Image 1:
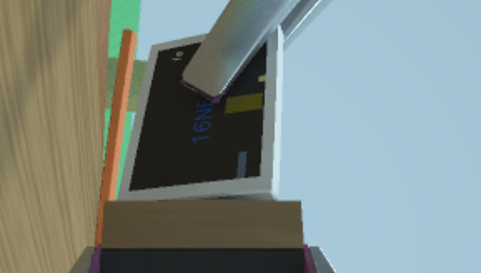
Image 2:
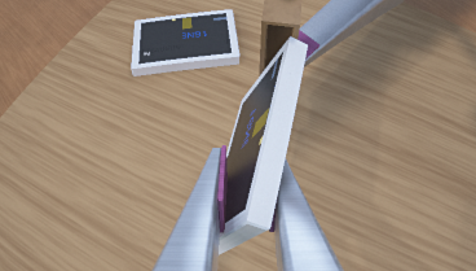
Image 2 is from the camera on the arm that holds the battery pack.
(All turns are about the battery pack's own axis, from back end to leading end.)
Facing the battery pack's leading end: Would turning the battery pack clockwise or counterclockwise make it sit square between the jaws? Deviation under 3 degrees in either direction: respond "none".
clockwise

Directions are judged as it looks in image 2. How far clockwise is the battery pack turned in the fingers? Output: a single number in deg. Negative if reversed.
22

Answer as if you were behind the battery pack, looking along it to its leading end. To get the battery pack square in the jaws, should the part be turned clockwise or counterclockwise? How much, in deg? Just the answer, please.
22 degrees counterclockwise

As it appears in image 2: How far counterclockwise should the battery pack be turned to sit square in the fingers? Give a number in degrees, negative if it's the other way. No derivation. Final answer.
22

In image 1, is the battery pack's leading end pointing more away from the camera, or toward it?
toward
